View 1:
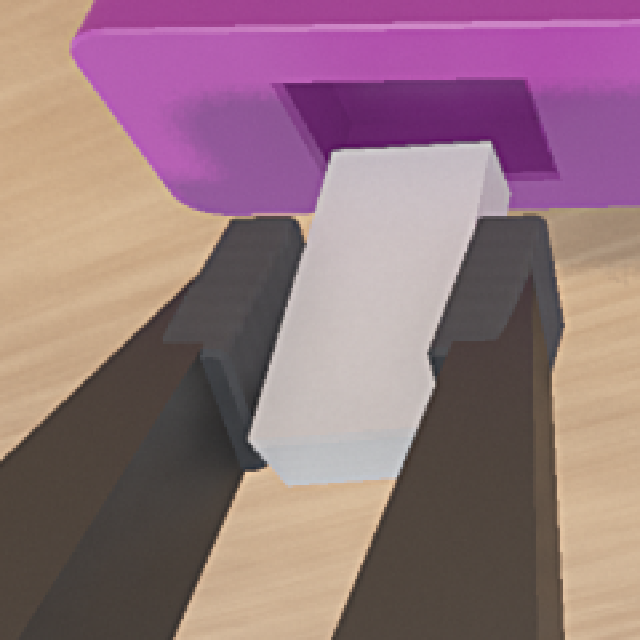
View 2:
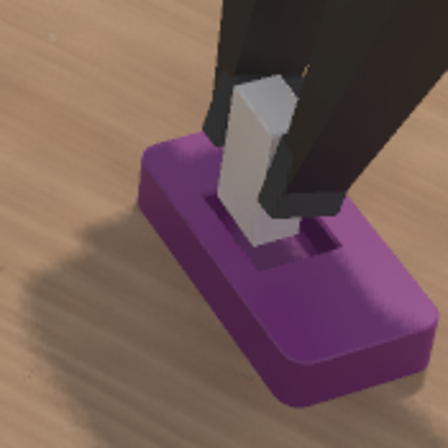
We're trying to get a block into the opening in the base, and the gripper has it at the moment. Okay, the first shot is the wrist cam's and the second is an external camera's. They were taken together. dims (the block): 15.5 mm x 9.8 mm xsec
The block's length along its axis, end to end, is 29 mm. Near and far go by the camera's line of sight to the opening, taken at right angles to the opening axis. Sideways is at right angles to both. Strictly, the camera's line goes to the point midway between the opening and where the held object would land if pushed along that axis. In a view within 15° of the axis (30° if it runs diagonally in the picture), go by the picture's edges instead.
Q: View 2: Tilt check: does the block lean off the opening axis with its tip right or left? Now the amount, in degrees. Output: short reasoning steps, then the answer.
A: Tip at (256, 216)
20 mm back along its center line: (270, 138)
If it were straight, that would be at (267, 136)
The difference has a component of 2.7 px right
At about 5.25 px/mm, that's 2.7 / 5.25 = 0.5 mm
Its back end leans asin(0.5 / 20) = 1° that way, so its tip points left
Answer: Left, 1 degree

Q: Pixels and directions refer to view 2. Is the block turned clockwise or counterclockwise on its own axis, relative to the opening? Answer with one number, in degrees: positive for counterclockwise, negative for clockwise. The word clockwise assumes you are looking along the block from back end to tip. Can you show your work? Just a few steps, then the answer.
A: Across its tip, its midline runs from (236, 221) to (276, 210)
Matched to the opening, that would run from (236, 221) to (276, 210)
So it's rolled about 0°
Answer: 0

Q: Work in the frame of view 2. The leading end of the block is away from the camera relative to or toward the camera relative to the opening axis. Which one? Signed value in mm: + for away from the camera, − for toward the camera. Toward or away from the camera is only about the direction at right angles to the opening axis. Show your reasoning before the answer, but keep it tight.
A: View 2: tip at (256, 216), opening at (271, 220)
View 1: tip at (425, 168), opening at (423, 134)
Let g be the gap along the axis, d the offset away from view 2's camera, and s the offset to the right in view 2
s ≈ -2.9 mm
In view 2 it looks 0.3 mm out along the axis: 0.76 g + 0.65 d = 0.3
In view 1 it looks 1.1 mm across the axis (right is positive): -0.98 d + 0.2 s = 1.1
Solving: g = 1.9 mm, d = -1.7 mm
Answer: -1.7

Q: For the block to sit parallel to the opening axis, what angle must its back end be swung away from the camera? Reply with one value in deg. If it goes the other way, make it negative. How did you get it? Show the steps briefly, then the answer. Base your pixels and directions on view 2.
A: If it were straight, the block would be seen about 49° from end-on
It's seen about 47° from end-on
Its back end leans 49 - 47 = 2° toward the camera, so its tip points away from the camera
Answer: 2

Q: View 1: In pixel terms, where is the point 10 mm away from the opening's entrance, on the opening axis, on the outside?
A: (397, 224)

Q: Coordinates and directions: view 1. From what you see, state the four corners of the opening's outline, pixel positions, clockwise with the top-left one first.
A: (278, 86), (521, 81), (554, 177), (332, 182)

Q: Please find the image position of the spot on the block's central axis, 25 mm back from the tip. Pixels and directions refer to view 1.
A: (367, 418)

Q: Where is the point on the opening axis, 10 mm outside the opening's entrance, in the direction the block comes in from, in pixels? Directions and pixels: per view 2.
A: (276, 180)

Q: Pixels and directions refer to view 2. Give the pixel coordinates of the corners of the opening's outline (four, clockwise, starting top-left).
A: (204, 194), (282, 172), (339, 245), (259, 269)

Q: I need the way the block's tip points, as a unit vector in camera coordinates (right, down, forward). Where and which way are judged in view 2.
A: [-0.06, 0.62, 0.78]

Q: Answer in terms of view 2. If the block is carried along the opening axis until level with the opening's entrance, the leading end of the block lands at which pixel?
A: (255, 223)

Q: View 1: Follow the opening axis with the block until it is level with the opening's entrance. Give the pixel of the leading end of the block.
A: (429, 152)
